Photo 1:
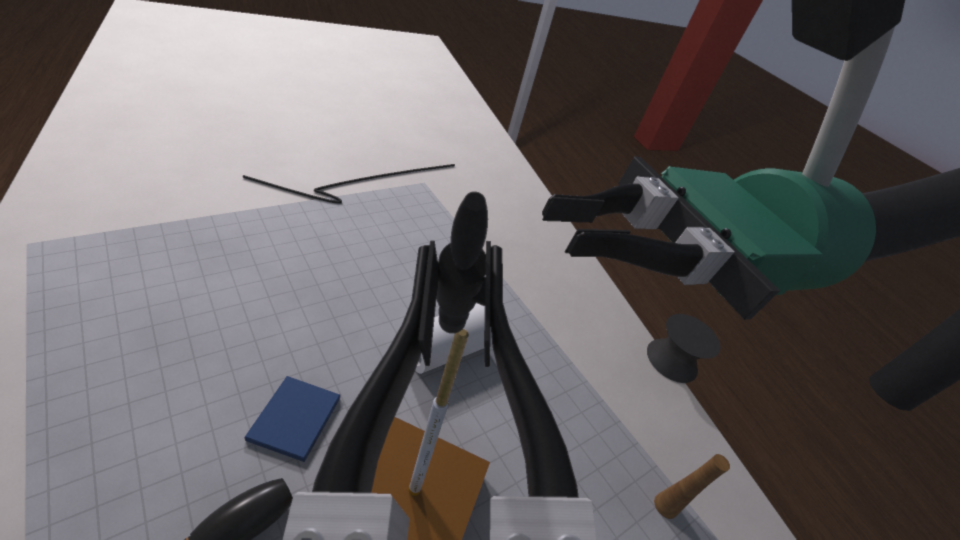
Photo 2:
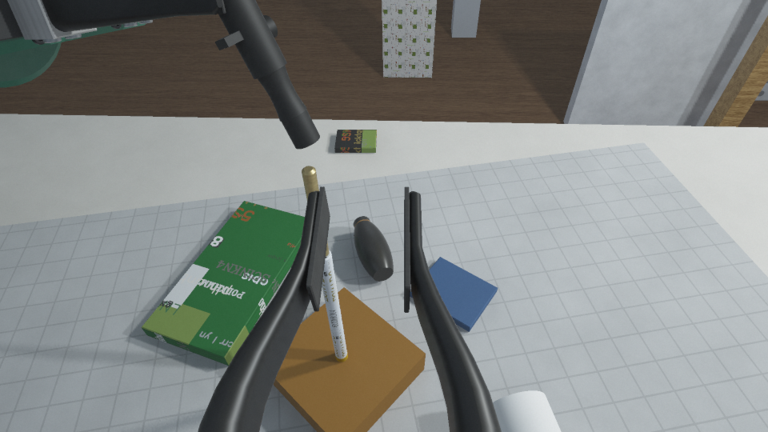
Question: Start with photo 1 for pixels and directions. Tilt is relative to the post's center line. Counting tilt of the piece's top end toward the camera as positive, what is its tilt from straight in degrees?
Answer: 26°
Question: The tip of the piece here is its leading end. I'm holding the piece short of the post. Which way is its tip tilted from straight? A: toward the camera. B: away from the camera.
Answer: B
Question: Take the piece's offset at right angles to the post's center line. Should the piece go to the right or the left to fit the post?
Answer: It should go to the right.
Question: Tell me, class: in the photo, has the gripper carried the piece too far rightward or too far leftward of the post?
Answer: It has carried it too far leftward.
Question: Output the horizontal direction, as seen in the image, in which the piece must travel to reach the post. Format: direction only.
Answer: right
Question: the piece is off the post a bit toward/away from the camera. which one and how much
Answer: toward, 3 mm
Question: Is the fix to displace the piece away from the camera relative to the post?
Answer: Yes
